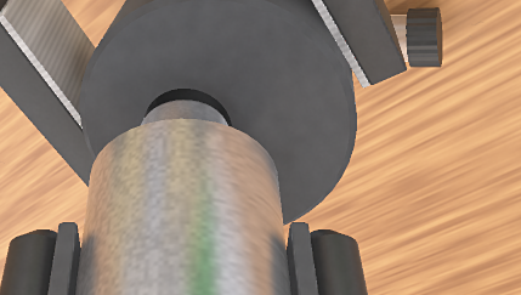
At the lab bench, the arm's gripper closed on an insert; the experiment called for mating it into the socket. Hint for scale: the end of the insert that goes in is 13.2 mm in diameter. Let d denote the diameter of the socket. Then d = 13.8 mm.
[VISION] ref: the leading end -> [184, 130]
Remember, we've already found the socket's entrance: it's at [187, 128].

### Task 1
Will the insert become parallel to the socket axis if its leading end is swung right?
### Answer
yes
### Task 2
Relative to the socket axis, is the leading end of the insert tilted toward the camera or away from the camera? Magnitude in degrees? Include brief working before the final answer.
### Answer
Leading end at [184, 130]
20 mm back along its center line: [183, 245]
If it were straight, that would be at [160, 210]
The difference has a component of 31.9 px away from the camera
At about 6.46 px/mm, that's 31.9 / 6.46 = 4.9 mm
Its tail end leans asin(4.9 / 20) = 14° that way, so its leading end points toward the camera
Answer: toward, 14 degrees
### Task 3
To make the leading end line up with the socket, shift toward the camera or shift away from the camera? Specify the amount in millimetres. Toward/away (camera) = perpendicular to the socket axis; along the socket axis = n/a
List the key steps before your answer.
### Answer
Leading end at [184, 130], socket at [187, 128]
Gap along the axis ≈ 3.7 mm
Pushed straight in, it lands at [188, 117]
Its miss has a component of 10.6 px toward the camera
Scale that way ≈ 5.66 px/mm
Offset = 10.6 / 5.66 = 1.9 mm
Answer: away, 1.9 mm
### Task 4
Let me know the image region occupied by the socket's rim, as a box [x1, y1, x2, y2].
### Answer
[143, 88, 231, 167]
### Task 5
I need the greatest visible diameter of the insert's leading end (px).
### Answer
84 px
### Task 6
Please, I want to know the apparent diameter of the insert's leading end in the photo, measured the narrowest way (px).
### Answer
58 px
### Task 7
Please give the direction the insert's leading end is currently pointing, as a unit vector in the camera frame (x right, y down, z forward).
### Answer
[0.00, -0.61, 0.79]
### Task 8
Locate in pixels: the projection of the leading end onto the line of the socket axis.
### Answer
[183, 141]
